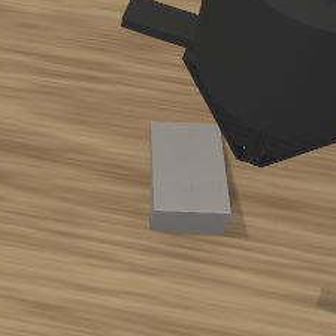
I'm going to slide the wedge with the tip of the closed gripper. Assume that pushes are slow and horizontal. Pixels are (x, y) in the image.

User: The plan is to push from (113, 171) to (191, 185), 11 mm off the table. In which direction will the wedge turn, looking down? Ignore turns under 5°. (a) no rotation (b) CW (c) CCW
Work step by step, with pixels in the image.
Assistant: In the image, it goes mostly right.
The center of mass is at (187, 184).
The push's line passes through the center of mass.
Pushing right, through the center of mass, slides it with almost no turn.
Answer: a
